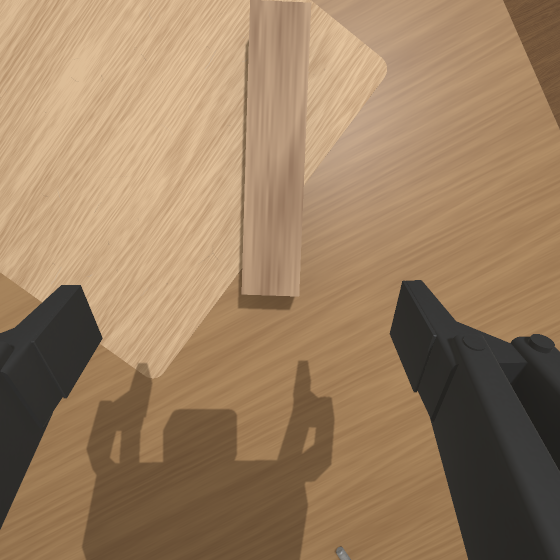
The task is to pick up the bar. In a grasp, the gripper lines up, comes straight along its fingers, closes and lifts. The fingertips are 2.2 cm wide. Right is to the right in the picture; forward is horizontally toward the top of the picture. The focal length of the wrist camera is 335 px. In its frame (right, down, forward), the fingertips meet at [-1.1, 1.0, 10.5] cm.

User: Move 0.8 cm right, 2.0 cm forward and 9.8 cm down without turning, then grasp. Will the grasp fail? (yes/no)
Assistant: no

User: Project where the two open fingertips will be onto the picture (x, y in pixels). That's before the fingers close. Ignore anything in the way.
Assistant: [194, 253] and [352, 251]

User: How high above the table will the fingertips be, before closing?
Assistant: 2.5 cm
